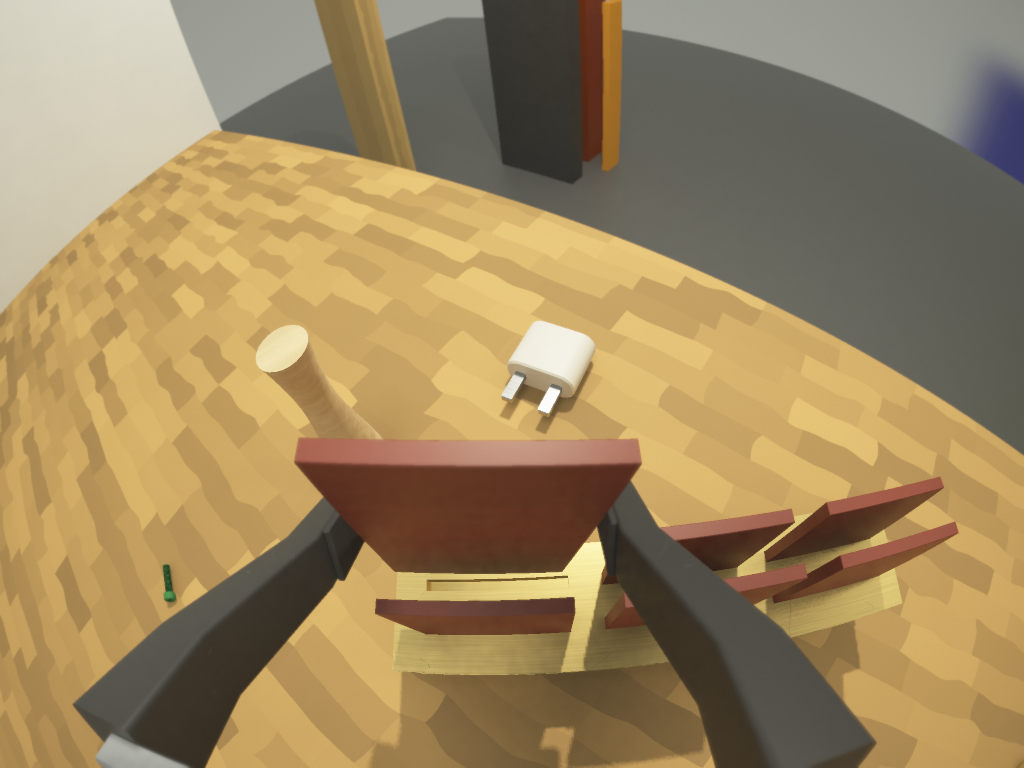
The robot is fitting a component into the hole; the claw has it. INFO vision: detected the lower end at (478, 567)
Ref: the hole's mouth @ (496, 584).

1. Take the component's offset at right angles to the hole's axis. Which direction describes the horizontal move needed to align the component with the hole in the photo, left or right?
Right

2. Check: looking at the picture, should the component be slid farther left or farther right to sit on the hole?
Farther right

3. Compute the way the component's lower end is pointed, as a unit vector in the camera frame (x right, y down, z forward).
[-0.04, 0.54, 0.84]

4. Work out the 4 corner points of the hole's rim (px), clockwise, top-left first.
(426, 579), (568, 575), (568, 587), (426, 590)

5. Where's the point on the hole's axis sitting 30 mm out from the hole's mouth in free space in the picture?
(485, 567)

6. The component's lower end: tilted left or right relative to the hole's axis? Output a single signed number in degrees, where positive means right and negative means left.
-7.8

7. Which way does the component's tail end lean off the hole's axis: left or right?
right

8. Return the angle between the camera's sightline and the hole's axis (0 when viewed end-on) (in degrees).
13.2 degrees

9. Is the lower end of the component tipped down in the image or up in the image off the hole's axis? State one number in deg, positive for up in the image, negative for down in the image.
2.2

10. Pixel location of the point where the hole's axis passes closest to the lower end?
(485, 567)

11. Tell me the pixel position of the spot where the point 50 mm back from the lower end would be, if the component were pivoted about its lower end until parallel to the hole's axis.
(444, 518)

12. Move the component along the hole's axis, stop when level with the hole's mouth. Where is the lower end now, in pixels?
(490, 584)

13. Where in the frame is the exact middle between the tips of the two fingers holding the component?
(476, 509)
